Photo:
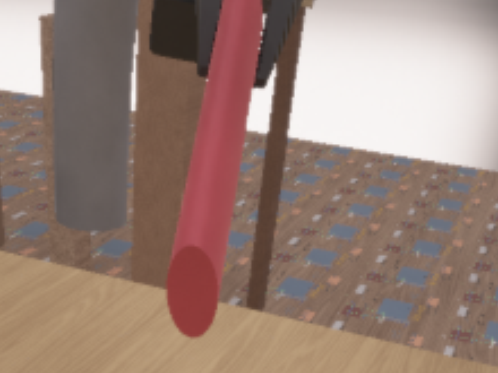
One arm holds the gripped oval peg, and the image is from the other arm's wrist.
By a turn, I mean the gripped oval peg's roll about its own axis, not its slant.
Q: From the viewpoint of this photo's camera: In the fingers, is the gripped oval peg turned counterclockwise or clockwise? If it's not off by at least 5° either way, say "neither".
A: Counterclockwise
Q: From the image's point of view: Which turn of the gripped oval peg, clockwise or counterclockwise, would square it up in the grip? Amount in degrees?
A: Clockwise, 6°
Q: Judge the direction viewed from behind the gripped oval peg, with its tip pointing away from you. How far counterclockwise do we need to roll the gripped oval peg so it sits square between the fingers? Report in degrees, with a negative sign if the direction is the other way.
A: 6
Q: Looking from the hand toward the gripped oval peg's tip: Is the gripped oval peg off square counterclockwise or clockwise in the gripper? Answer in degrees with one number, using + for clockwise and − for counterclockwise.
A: 6
